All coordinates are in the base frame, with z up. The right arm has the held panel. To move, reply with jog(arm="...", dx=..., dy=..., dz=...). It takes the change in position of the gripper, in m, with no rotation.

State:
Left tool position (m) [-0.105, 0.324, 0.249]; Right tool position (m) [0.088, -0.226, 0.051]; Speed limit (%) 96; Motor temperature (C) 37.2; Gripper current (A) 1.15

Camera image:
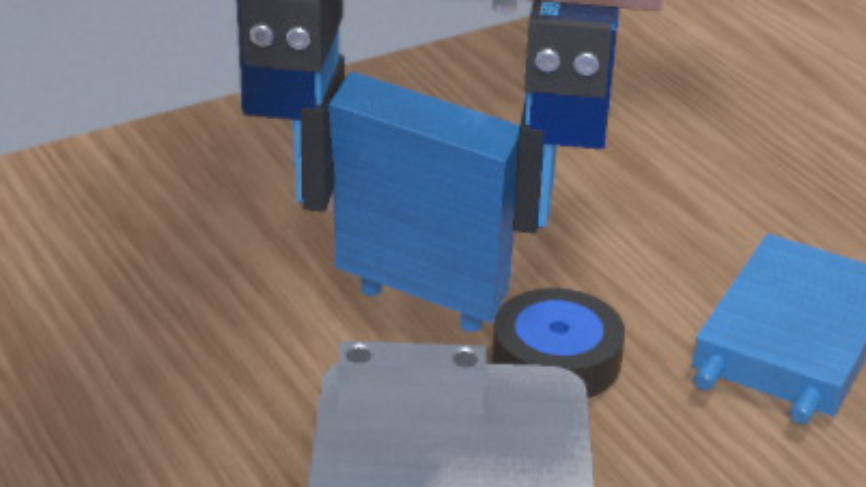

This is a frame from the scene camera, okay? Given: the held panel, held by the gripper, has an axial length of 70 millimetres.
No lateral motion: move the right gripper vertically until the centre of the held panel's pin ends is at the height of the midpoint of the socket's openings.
jog(arm="right", dx=0.000, dy=0.000, dz=-0.015)
